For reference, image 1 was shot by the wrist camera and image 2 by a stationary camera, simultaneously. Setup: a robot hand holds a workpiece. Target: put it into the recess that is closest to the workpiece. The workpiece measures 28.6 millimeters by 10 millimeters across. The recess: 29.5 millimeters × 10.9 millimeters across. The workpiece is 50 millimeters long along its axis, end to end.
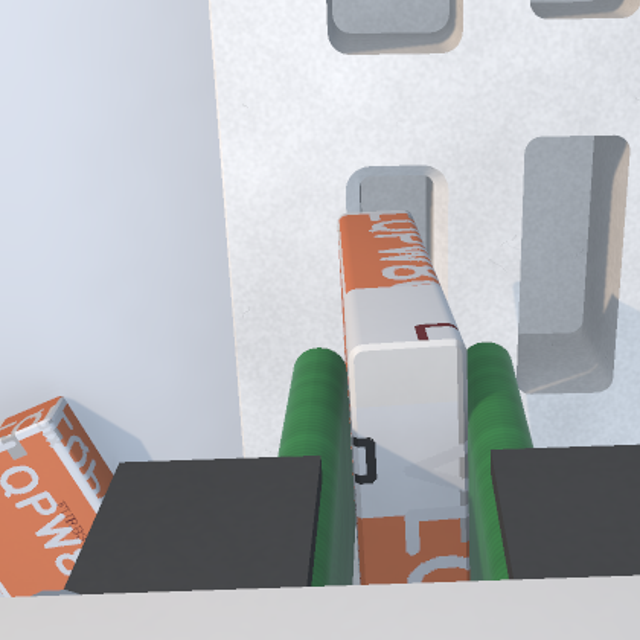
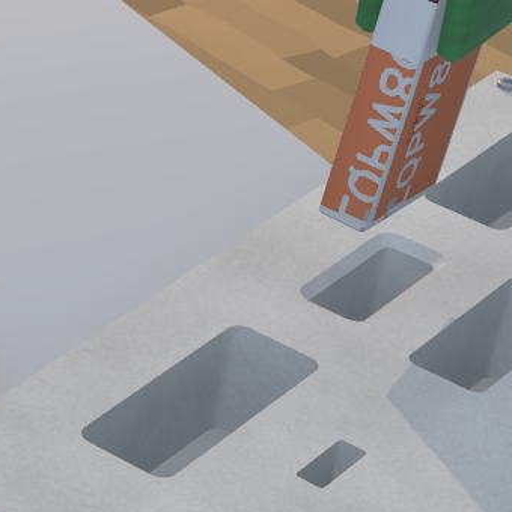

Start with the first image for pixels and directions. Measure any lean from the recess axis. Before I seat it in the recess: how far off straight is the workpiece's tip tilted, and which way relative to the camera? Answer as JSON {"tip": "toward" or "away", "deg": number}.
{"tip": "away", "deg": 4}
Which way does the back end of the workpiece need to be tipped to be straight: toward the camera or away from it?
The back end needs to be tipped away from the camera.
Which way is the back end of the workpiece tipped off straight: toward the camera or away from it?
The back end is tipped toward the camera.
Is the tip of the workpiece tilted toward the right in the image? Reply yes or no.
no
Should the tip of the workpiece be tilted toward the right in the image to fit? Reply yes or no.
yes
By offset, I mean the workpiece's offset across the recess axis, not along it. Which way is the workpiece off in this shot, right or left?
It's off to the left.
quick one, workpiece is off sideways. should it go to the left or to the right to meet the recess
to the right
